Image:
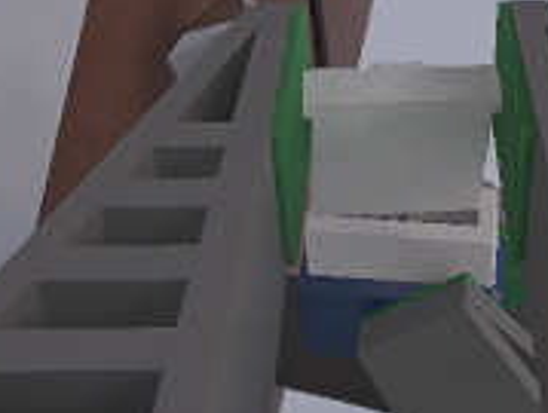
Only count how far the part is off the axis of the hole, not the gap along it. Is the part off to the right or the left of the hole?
It's off to the left.

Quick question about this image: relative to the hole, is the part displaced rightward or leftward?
It's displaced leftward.

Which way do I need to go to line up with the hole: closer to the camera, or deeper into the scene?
Deeper into the scene.

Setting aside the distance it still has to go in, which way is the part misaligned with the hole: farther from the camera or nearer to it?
Nearer

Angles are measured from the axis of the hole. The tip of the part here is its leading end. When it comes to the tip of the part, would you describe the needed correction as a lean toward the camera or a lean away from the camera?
Toward

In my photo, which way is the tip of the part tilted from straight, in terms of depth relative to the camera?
Away from the camera

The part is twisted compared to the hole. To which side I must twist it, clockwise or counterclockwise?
Clockwise

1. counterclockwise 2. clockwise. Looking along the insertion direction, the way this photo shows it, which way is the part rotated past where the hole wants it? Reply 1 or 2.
1

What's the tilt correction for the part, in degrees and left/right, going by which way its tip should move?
3° right

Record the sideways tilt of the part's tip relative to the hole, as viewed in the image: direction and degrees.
Left, 3°

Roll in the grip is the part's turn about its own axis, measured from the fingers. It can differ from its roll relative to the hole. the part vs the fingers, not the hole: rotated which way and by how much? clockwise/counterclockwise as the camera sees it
counterclockwise, 5°

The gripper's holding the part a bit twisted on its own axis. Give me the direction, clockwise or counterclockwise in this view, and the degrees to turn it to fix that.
Clockwise, 5°

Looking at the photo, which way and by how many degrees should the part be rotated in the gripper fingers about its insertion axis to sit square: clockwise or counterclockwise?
clockwise, 5°
